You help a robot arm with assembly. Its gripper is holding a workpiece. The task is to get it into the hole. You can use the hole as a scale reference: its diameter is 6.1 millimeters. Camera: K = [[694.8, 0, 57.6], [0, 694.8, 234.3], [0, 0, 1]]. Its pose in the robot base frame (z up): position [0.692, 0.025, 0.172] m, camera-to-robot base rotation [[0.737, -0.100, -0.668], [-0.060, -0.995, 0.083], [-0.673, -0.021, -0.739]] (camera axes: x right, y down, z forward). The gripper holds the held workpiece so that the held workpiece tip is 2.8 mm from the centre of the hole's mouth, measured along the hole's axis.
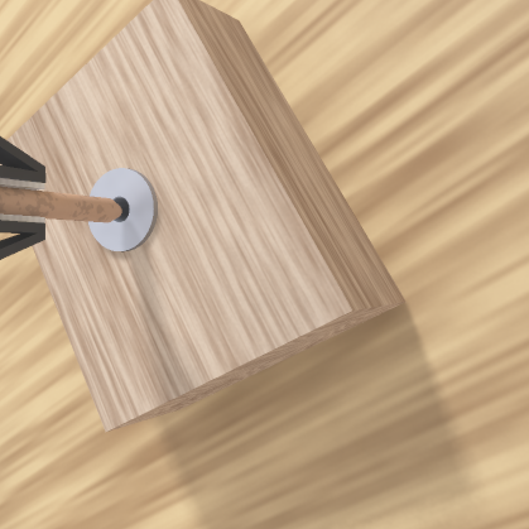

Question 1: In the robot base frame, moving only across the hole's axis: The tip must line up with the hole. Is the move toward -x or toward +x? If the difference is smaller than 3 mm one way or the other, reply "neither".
neither

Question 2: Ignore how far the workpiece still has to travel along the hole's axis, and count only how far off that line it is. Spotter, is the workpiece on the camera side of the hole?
Yes

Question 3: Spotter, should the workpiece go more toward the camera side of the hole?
No
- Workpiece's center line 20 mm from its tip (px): (59, 206)
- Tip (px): (116, 211)

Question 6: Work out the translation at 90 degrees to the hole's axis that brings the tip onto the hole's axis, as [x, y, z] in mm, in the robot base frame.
[-1.5, 0.7, 0.0]

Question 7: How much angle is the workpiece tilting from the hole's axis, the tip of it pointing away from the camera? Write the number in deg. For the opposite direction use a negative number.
-1

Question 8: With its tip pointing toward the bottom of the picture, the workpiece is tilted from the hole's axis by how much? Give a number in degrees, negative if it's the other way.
0
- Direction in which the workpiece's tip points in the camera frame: [0.69, 0.03, 0.73]

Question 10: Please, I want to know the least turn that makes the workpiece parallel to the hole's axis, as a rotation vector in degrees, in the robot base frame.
[1, 1, 0]
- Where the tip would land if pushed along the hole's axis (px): (123, 211)
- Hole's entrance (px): (118, 209)
